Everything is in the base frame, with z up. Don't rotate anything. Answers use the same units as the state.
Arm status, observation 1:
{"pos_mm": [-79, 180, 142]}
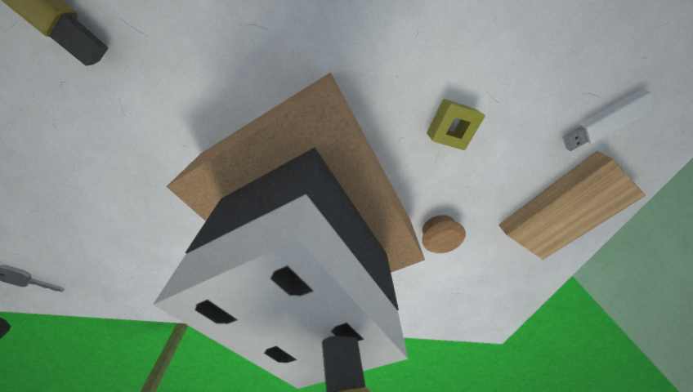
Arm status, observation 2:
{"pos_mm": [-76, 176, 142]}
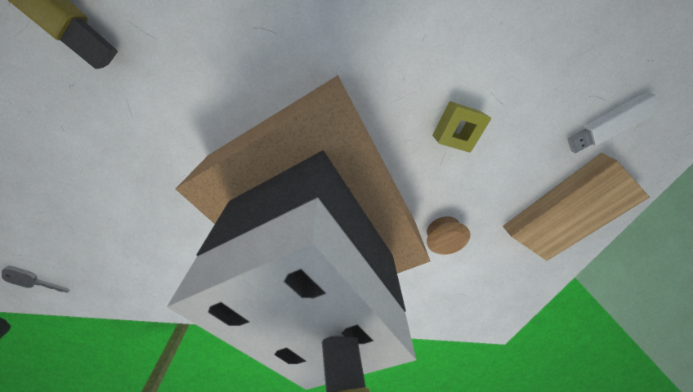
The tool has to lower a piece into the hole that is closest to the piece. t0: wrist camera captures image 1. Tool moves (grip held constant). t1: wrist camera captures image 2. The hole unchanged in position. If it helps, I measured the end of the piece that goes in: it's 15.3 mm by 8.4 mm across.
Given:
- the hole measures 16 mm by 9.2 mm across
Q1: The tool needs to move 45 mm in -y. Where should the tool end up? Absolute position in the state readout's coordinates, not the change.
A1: [-76, 131, 142]

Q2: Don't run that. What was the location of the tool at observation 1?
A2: [-79, 180, 142]
